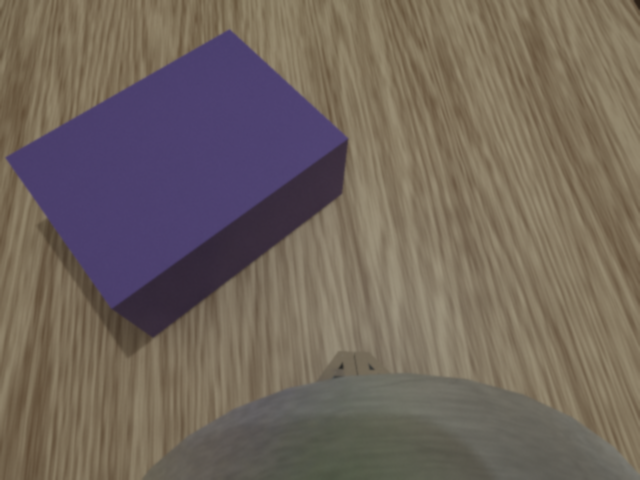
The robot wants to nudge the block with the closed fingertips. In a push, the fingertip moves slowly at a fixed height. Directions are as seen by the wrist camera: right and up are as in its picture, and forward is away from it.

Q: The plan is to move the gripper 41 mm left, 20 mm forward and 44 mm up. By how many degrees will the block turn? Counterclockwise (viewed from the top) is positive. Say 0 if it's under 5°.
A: 0

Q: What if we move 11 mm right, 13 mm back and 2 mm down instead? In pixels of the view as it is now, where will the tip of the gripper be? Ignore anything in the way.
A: (403, 389)

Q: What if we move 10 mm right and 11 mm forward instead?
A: (385, 355)

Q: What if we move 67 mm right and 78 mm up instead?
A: (603, 73)
